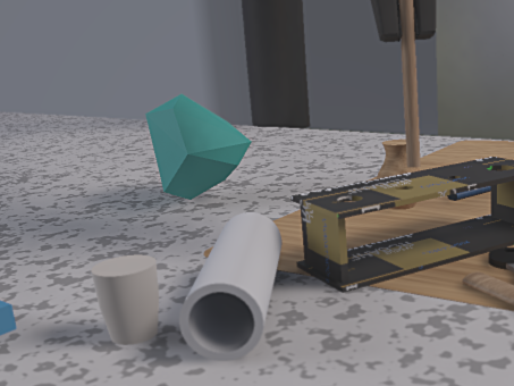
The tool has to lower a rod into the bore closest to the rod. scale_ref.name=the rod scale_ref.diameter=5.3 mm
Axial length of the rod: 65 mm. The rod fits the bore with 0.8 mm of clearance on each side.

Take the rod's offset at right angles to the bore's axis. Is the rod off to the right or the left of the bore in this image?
The right

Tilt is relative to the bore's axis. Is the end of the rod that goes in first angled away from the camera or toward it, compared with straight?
toward
